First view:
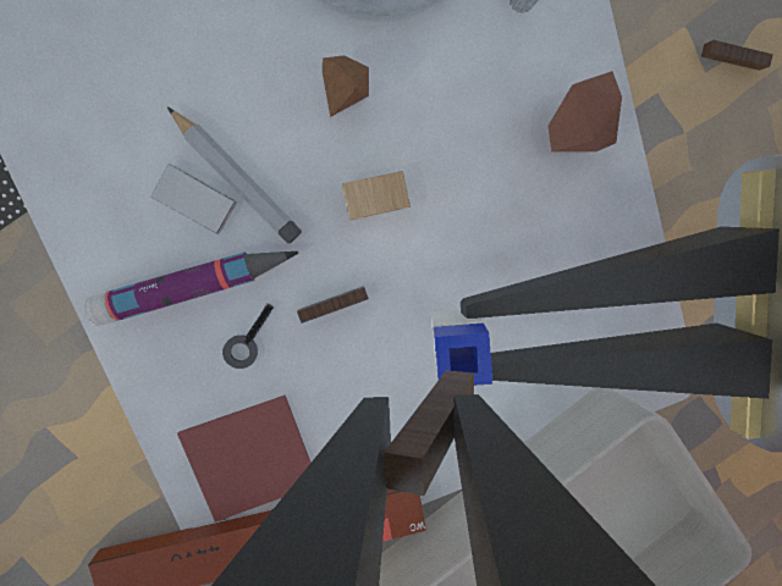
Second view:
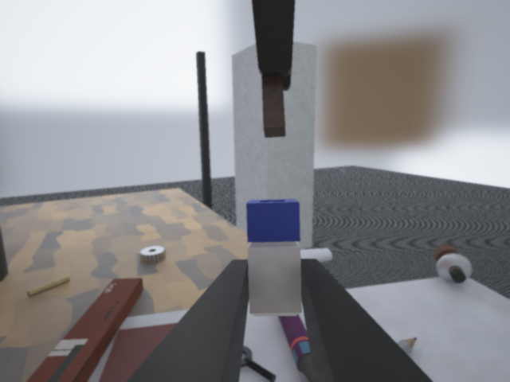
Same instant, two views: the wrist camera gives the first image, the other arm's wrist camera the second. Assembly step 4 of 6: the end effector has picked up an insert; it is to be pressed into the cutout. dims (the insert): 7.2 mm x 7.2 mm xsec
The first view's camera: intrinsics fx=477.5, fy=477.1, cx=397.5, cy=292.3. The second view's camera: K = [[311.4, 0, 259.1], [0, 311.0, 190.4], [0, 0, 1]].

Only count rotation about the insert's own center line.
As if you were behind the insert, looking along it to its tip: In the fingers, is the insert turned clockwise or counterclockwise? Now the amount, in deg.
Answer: 0°

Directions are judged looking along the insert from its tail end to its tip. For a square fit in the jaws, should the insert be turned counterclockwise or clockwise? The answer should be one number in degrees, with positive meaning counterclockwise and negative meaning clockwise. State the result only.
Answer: 0
